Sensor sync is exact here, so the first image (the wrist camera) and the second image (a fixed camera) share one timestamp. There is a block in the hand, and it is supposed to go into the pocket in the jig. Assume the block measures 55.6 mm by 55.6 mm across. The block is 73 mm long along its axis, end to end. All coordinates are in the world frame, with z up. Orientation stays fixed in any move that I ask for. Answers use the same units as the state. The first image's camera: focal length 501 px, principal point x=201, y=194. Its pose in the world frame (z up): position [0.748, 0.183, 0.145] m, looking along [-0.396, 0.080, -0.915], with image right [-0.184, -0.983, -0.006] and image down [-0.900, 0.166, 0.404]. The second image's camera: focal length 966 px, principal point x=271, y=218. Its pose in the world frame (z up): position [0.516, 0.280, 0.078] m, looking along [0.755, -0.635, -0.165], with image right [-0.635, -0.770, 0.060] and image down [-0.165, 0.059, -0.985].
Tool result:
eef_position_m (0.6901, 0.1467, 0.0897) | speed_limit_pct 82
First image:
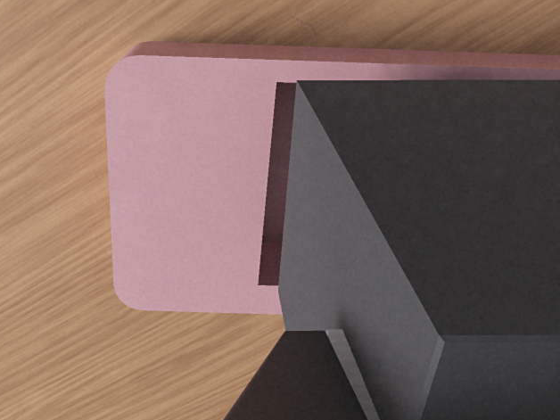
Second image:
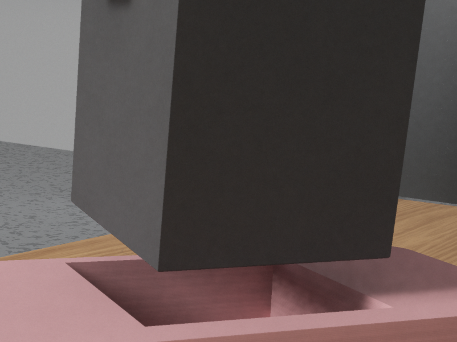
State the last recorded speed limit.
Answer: 82%

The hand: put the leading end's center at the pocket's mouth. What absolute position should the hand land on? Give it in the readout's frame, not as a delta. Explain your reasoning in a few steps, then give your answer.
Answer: Now at (0.6901, 0.1467, 0.0897)
Move by (-0.0044, 0.0034, -0.0117)
x: 0.6901 - 0.0044 = 0.6857
y: 0.1467 + 0.0034 = 0.1501
z: 0.0897 - 0.0117 = 0.0780
Answer: (0.6857, 0.1501, 0.0780)
